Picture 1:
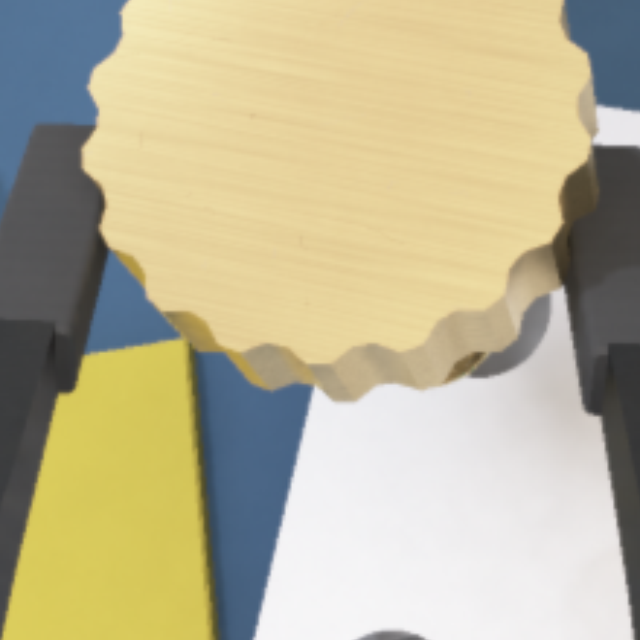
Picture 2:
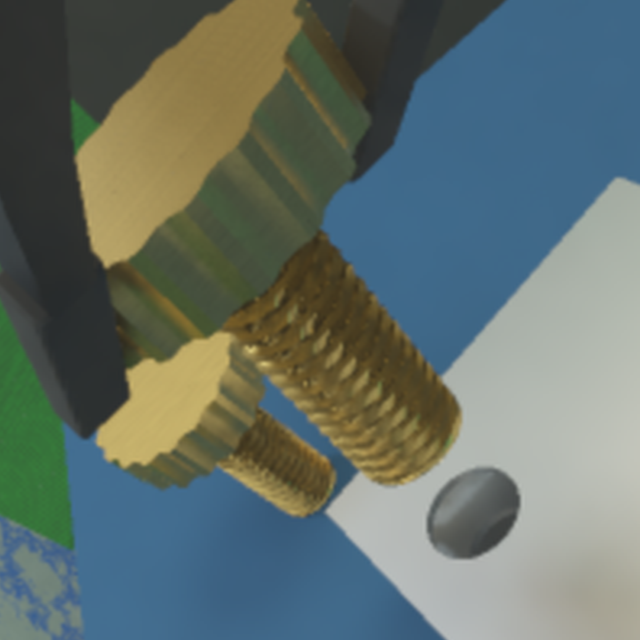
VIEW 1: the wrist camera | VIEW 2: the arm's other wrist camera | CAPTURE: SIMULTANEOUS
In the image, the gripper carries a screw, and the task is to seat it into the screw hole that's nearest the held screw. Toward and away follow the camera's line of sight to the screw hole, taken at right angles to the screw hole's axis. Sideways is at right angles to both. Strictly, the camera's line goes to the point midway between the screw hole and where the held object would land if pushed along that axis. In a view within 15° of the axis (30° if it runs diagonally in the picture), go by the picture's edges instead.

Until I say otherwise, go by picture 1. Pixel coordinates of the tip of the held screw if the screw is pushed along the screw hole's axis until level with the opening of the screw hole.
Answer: (486, 358)
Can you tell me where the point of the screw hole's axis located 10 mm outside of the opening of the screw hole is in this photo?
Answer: (464, 293)
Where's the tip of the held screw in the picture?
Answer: (425, 314)
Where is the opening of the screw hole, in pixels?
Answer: (480, 306)
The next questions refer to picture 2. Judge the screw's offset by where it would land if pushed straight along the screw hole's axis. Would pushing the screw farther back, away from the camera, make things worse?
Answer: No
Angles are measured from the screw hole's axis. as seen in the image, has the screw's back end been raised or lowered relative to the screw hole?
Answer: it's been raised.
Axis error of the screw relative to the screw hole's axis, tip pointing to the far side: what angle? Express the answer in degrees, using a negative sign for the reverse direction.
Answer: -8
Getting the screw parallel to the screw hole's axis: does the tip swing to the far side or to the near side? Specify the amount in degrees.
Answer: 8° to the far side
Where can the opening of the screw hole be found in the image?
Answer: (471, 512)
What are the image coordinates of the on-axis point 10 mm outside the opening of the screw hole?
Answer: (448, 492)
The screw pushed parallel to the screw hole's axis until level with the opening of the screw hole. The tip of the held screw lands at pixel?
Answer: (502, 522)
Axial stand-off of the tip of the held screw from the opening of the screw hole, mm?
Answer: 35.3 mm
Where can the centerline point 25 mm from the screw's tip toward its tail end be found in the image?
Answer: (327, 344)
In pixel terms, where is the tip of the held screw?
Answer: (412, 439)
